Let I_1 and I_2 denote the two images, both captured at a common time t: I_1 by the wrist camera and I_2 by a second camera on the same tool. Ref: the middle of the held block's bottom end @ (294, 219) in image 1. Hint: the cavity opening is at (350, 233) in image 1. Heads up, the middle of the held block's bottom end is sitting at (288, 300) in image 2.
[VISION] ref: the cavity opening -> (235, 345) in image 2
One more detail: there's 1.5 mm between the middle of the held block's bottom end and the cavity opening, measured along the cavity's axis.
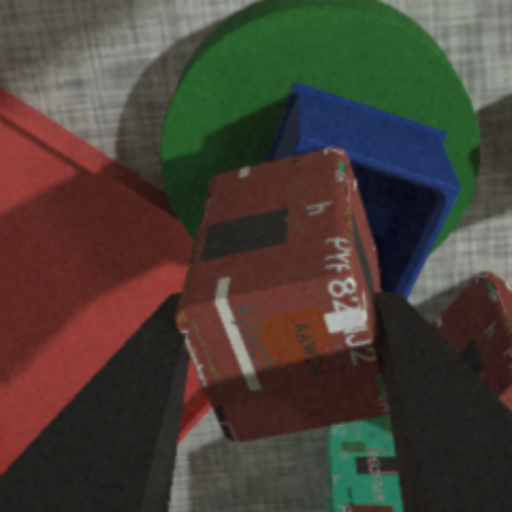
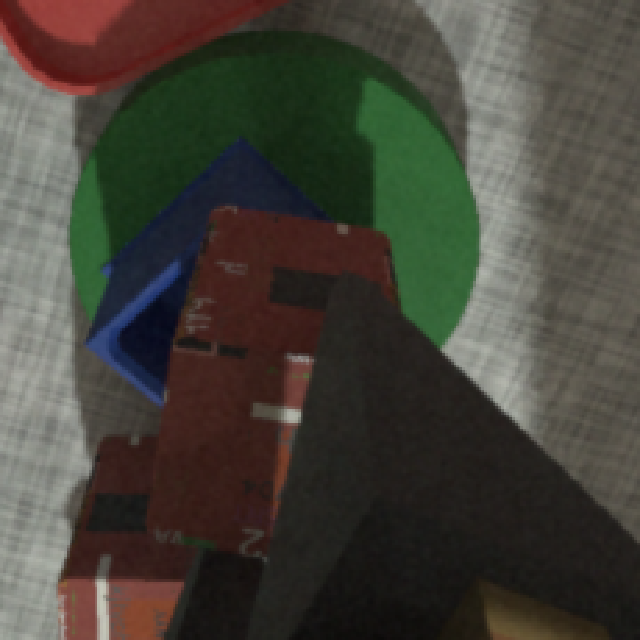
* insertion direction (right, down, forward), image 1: [0.01, -0.33, 0.94]
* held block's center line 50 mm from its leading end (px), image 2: (278, 439)
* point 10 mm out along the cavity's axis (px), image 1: (353, 253)

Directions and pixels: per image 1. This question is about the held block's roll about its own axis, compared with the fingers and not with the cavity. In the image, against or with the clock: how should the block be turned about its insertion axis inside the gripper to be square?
with the clock

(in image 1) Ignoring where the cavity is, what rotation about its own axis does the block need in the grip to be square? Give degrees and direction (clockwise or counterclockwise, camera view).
16° clockwise

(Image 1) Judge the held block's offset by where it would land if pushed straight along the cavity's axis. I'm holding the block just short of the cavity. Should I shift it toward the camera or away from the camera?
I should shift it away from the camera.

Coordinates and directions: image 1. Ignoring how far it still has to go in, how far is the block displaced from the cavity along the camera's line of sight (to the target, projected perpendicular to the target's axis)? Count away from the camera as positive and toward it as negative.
-6.6 mm

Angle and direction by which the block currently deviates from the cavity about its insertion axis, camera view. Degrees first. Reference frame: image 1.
36° counterclockwise

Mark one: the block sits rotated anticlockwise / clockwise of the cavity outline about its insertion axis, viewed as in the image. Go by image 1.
anticlockwise
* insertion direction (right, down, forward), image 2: [0.01, -0.30, 0.95]

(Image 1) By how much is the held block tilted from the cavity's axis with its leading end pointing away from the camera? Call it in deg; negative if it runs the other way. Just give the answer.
-2

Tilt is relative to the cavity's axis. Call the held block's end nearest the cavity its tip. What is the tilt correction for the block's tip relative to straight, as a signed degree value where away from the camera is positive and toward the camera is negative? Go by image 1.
+2°
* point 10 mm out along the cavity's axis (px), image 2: (232, 371)
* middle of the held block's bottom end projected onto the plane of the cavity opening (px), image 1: (294, 216)

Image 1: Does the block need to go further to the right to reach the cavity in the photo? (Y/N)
Y

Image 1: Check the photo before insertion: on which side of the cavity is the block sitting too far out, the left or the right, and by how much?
The left, 15.7 mm
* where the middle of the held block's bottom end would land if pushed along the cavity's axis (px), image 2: (288, 296)
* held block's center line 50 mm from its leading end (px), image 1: (287, 346)

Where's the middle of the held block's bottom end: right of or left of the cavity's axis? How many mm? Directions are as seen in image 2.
right, 11.0 mm

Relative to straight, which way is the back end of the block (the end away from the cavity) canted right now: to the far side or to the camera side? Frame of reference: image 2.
Camera side

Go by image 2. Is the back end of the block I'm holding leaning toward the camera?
Yes.
